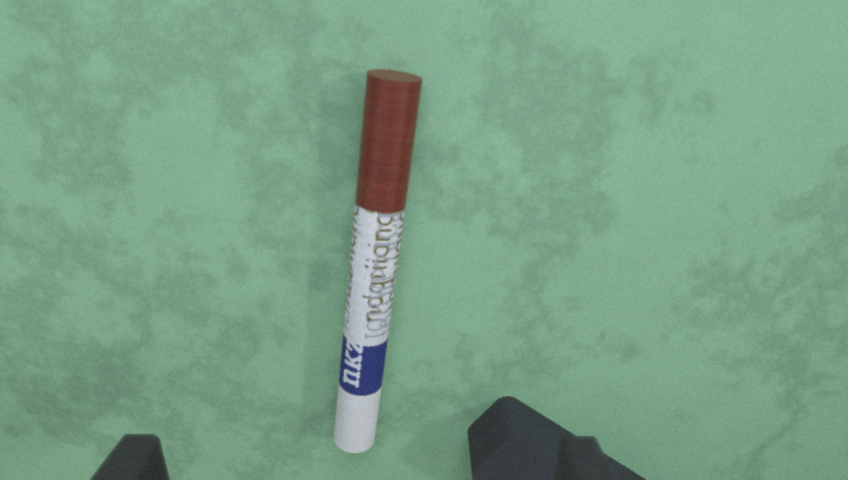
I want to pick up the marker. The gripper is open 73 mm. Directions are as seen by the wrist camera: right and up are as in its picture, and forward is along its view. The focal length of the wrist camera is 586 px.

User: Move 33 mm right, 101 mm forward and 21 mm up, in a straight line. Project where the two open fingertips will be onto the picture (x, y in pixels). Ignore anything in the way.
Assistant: [382, 305] and [583, 307]

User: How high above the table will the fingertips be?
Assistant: 0 mm

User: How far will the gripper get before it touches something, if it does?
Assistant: About 92 mm
